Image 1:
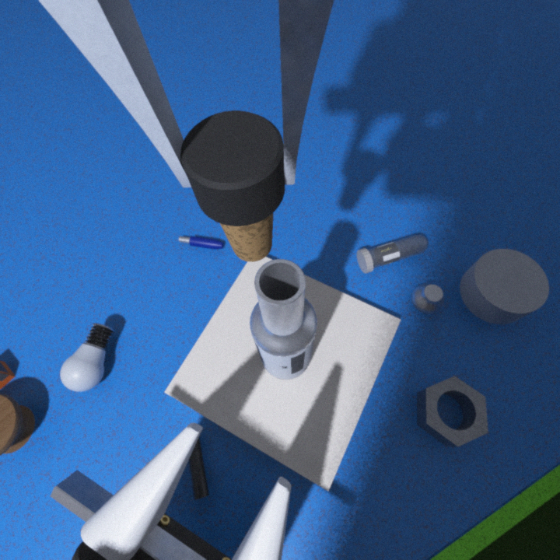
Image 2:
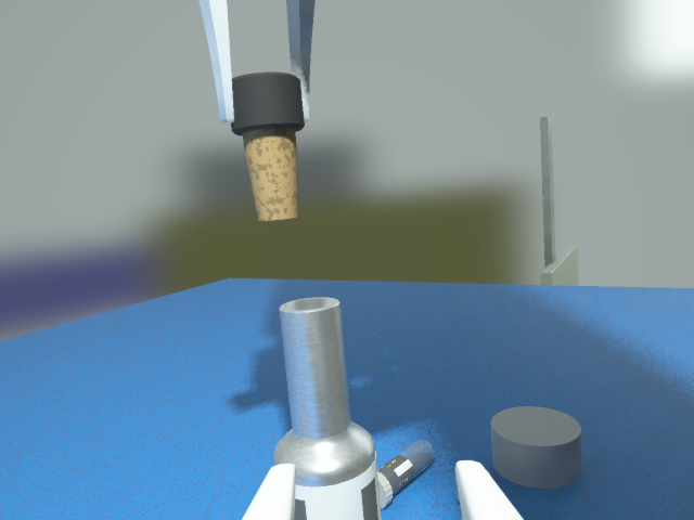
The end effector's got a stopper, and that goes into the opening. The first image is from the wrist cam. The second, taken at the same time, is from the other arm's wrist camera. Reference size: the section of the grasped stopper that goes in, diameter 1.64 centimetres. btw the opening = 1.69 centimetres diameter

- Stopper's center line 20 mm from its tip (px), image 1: (244, 208)
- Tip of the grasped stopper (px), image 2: (278, 218)
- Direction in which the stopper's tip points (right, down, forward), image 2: [0.09, 0.99, 0.14]

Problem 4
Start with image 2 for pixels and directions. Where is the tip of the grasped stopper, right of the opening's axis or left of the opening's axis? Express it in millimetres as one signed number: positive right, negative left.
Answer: -7.3

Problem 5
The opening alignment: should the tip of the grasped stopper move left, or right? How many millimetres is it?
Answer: 7.3 mm right
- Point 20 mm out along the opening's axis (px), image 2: (303, 245)
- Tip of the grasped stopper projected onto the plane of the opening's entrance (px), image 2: (288, 308)
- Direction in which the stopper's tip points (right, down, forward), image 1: [0.04, 0.41, 0.91]

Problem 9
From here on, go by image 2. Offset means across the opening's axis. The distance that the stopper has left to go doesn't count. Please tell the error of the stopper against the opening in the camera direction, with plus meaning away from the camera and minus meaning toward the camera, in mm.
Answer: -3.2 mm

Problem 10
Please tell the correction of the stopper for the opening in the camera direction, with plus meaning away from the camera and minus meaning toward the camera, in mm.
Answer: +3.2 mm
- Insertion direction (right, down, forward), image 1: [0.03, 0.41, 0.91]
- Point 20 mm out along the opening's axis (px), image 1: (277, 258)

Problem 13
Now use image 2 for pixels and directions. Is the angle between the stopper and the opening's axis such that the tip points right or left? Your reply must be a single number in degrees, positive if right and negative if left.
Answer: 0

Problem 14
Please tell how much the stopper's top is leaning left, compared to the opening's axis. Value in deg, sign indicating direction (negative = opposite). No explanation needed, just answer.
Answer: 0
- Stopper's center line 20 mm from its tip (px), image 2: (271, 156)
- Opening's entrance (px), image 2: (309, 303)
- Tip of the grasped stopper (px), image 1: (252, 244)
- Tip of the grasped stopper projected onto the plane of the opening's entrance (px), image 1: (260, 281)
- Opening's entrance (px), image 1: (279, 281)
